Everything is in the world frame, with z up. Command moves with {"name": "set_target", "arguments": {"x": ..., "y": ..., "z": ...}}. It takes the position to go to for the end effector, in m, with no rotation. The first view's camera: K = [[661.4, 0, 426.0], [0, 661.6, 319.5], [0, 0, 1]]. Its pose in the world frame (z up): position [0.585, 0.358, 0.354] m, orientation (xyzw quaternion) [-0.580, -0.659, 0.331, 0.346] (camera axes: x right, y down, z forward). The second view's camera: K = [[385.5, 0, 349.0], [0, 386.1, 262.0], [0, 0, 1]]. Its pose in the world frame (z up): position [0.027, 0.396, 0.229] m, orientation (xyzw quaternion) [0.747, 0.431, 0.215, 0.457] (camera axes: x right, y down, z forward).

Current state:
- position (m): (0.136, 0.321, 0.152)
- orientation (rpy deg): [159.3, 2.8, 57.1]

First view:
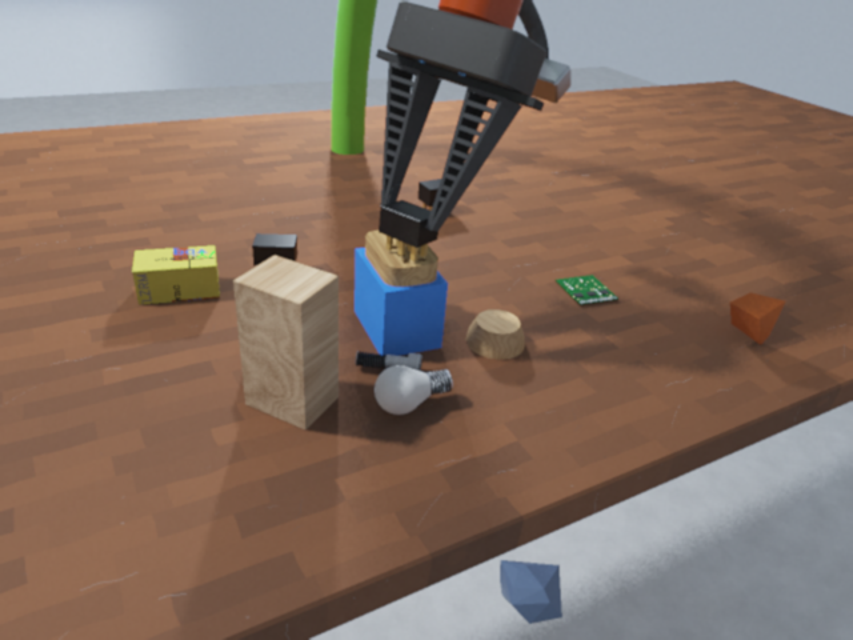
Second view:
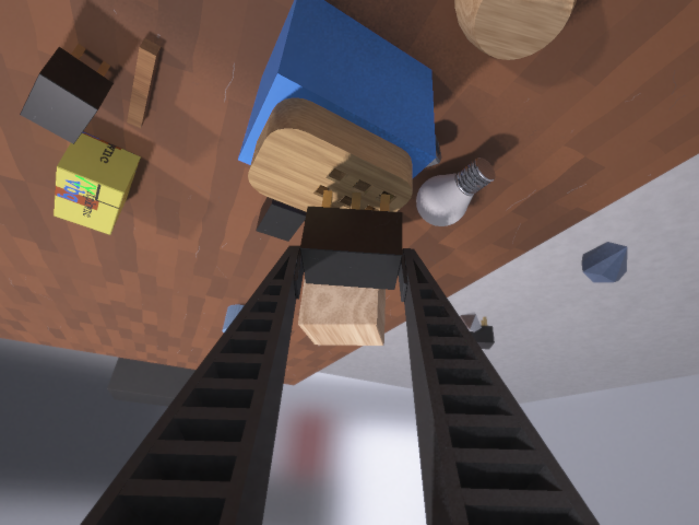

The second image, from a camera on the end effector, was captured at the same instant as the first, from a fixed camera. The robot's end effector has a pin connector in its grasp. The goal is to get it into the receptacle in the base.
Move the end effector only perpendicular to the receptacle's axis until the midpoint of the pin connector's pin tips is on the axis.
{"name": "set_target", "arguments": {"x": 0.132, "y": 0.322, "z": 0.152}}
